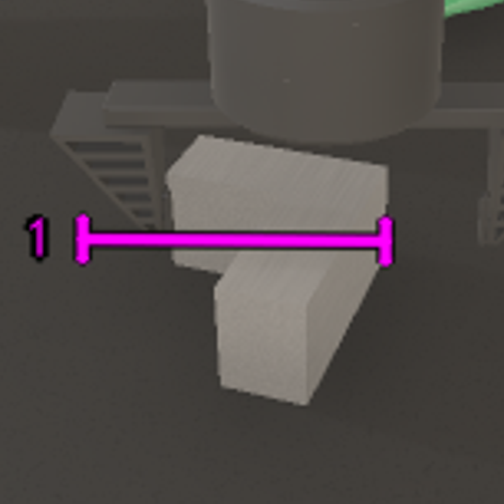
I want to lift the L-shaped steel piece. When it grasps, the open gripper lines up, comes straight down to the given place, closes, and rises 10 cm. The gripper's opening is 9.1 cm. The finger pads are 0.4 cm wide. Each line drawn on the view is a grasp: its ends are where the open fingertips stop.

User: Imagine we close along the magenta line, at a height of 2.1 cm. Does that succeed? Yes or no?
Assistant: Yes
